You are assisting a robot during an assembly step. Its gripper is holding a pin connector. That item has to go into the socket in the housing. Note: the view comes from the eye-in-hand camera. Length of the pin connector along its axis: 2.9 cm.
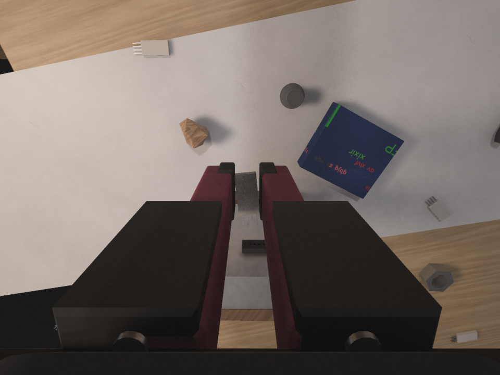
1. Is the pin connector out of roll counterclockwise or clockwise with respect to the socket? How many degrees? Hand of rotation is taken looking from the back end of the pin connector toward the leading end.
Hard to tell from this view: probably between 10° clockwise and 18° counterclockwise. A closer look or another angle would help.

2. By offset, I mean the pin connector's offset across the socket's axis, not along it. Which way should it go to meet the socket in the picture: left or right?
Right

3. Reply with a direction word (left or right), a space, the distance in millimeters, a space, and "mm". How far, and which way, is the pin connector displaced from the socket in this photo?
left 3.7 mm

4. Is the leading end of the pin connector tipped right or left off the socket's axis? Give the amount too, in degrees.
6° right

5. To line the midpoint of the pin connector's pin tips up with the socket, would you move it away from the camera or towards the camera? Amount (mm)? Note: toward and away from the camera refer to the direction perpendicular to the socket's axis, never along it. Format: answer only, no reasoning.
0.6 mm towards

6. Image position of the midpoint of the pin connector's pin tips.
(250, 225)

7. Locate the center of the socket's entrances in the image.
(257, 244)

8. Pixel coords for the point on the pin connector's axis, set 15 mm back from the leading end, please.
(247, 199)

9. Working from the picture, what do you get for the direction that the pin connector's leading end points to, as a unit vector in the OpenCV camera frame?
[0.10, 0.96, 0.27]

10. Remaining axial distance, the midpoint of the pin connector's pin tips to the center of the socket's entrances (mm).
11.1 mm

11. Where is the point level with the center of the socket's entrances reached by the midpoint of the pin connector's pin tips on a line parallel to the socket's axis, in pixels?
(250, 243)
